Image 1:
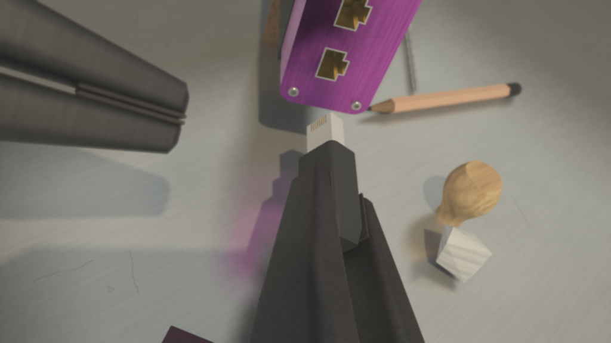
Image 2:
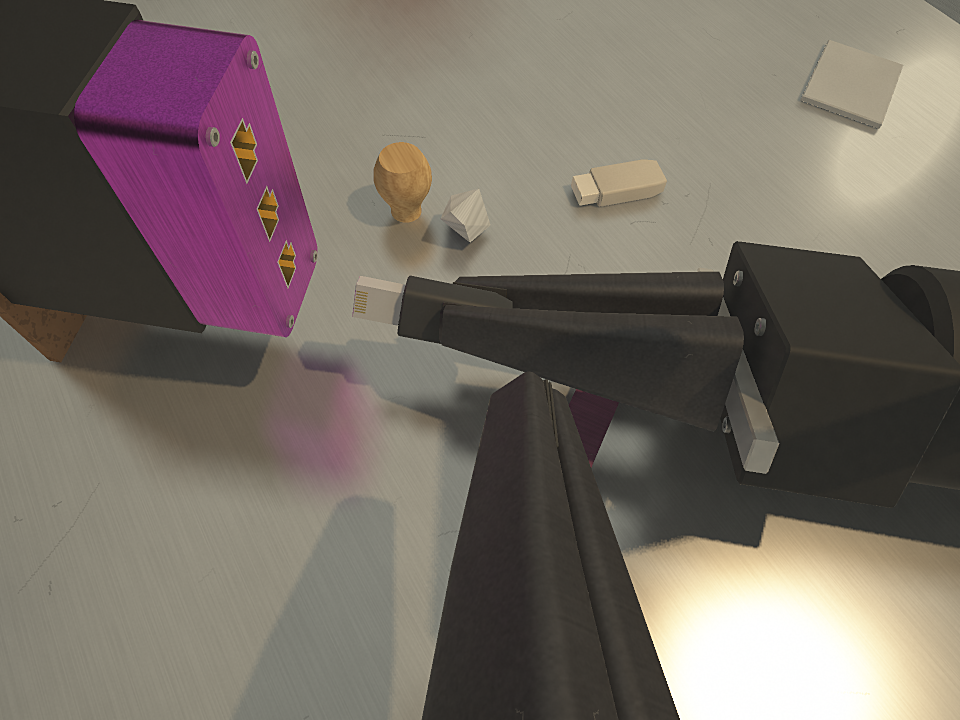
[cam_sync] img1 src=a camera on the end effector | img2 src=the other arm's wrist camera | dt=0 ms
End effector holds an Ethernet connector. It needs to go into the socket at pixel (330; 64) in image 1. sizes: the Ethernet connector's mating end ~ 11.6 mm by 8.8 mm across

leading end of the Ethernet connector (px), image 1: [324, 123]
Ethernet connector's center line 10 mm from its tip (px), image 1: [325, 144]
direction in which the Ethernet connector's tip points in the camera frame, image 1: [-0.02, -0.83, 0.56]
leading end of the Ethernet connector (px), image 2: [355, 296]
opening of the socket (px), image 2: [287, 265]
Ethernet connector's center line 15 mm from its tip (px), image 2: [402, 305]
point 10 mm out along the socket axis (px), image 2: [319, 269]
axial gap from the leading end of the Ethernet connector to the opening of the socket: 19 mm
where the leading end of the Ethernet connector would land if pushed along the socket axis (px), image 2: [296, 287]
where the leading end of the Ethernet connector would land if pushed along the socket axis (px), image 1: [322, 90]

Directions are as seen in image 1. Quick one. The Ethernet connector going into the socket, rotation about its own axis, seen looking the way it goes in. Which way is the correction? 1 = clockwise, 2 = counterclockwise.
2

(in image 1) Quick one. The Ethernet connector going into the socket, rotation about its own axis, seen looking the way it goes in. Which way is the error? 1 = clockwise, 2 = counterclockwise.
1

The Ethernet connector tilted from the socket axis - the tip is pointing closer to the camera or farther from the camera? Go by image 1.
closer

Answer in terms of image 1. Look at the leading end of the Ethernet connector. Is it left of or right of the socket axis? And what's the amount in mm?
4 mm left

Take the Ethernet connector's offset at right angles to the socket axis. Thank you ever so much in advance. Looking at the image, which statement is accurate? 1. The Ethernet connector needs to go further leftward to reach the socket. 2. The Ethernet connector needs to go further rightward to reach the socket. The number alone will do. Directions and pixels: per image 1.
2

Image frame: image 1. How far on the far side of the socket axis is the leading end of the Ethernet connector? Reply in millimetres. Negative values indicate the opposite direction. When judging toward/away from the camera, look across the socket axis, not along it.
+11

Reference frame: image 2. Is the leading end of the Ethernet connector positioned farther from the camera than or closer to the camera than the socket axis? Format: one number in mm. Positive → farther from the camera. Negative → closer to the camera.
+10

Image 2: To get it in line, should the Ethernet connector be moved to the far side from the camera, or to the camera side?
To the camera side, 10 mm.
